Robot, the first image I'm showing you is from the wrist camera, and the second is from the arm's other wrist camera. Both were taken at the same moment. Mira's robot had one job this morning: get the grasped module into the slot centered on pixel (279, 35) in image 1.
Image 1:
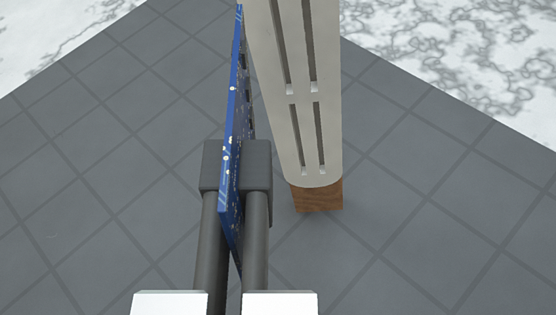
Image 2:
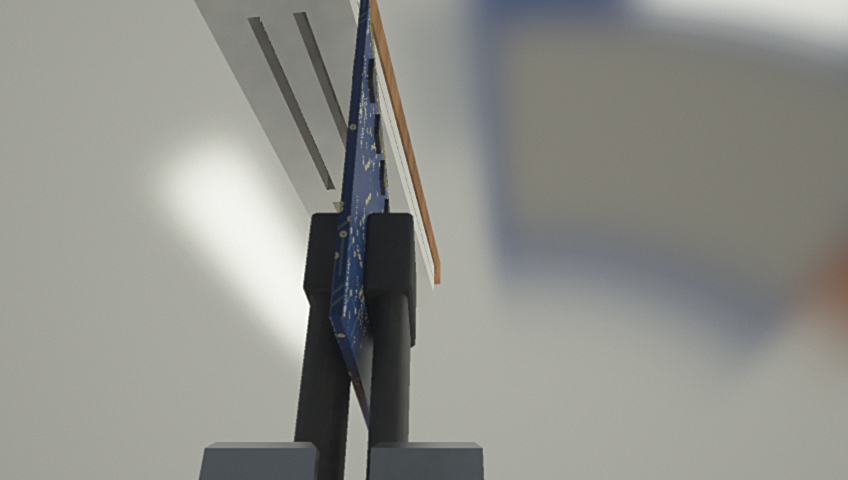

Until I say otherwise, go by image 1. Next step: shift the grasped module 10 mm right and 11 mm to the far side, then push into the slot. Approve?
No. That move goes the wrong way. Roll the grasped module 8° counterclockwise, as seen from its tail end. Move the grasped module 10 mm right and 11 mm to the near side. Then guide it straight in.
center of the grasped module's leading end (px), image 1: (247, 76)
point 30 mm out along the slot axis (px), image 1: (280, 108)
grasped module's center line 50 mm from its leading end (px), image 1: (238, 214)
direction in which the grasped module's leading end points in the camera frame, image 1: [0.00, -0.85, 0.53]
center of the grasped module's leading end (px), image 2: (377, 110)
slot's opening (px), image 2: (337, 114)
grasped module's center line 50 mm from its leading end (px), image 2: (363, 322)
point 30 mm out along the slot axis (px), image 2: (323, 219)
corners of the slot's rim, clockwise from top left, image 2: (292, 13), (305, 11), (369, 186), (359, 187)
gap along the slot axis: 8 mm
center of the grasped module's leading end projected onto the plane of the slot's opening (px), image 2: (379, 83)
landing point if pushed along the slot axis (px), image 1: (248, 58)
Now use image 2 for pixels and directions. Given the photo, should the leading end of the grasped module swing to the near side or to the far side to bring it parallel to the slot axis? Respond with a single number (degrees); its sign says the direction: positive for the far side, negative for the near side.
0
